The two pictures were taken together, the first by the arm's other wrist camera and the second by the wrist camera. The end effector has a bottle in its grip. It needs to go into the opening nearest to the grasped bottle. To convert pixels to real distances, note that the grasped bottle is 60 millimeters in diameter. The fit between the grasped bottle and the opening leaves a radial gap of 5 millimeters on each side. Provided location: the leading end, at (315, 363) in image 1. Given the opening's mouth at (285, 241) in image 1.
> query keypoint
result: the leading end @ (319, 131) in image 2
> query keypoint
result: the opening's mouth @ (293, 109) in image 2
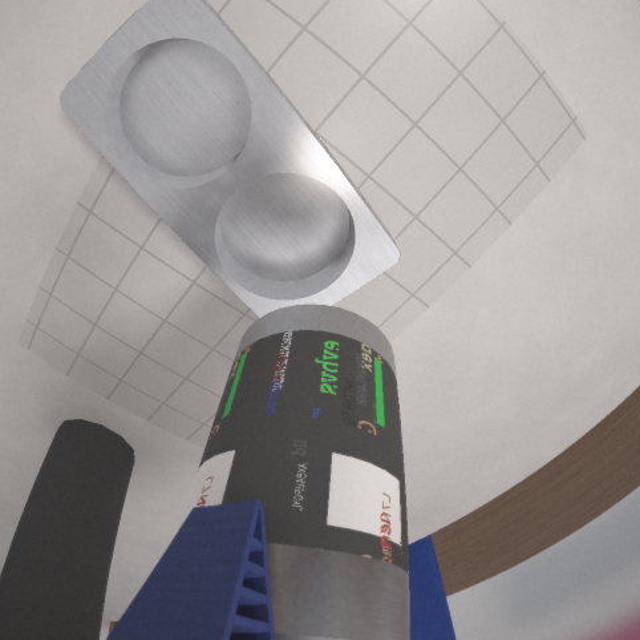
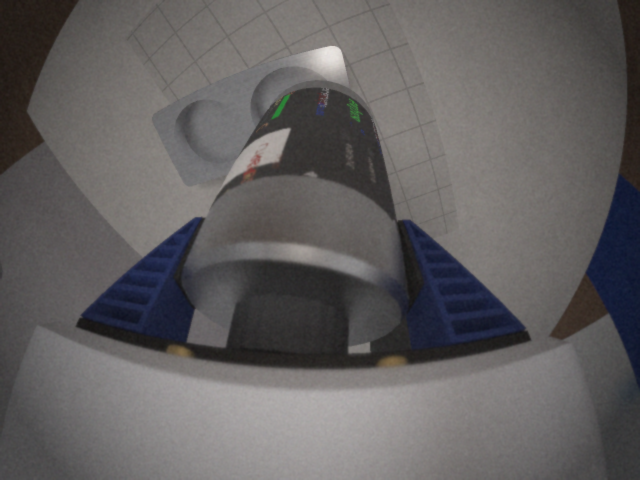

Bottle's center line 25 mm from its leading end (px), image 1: (310, 414)
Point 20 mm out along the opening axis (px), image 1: (285, 260)
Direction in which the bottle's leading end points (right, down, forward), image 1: [0.11, -0.46, 0.88]
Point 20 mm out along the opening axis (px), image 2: (289, 115)
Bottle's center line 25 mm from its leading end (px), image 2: (315, 154)
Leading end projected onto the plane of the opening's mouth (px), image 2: (322, 107)
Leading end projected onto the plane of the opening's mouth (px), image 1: (306, 276)
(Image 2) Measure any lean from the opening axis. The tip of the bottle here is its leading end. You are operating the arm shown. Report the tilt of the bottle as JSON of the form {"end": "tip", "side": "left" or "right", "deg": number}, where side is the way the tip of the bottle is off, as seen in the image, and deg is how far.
{"end": "tip", "side": "right", "deg": 2}
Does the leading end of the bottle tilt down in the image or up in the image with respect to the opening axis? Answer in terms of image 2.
Up
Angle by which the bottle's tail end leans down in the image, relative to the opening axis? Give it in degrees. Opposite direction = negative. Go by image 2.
9
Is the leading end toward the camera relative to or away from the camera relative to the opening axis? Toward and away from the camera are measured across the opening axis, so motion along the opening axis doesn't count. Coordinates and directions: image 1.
Away
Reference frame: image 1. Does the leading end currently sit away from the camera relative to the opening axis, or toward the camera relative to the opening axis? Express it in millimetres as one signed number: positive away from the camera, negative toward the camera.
20.9
